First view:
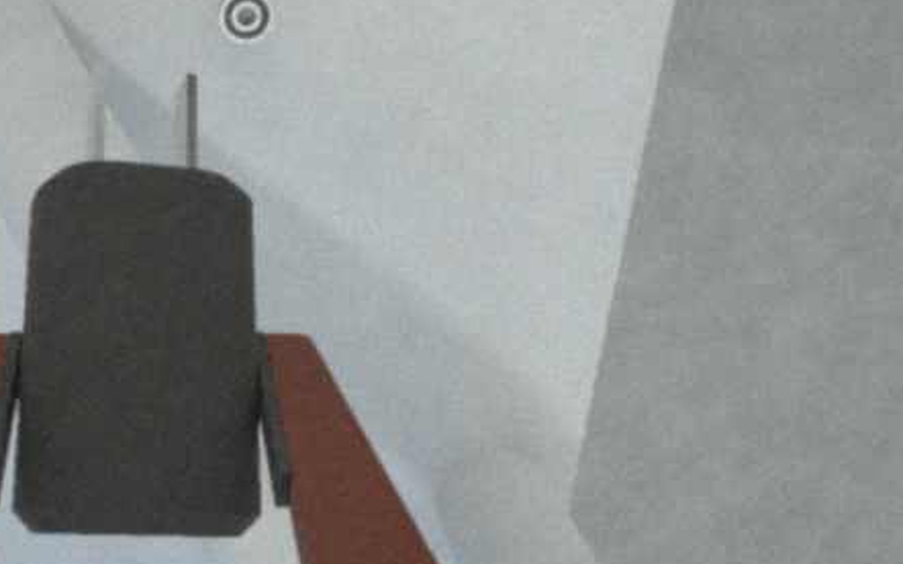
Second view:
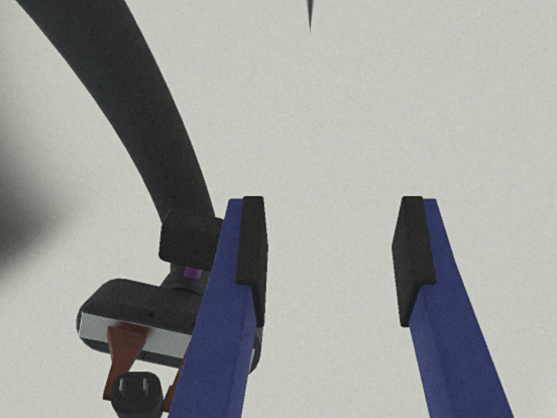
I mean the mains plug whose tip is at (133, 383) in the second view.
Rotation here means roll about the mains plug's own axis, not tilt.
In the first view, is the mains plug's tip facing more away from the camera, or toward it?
away
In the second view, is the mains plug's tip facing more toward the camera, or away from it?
toward
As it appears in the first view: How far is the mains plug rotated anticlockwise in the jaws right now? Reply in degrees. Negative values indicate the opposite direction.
-13
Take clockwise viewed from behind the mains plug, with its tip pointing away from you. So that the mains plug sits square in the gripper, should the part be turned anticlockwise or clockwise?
anticlockwise
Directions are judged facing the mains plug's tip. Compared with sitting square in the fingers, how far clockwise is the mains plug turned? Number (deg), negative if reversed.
-13
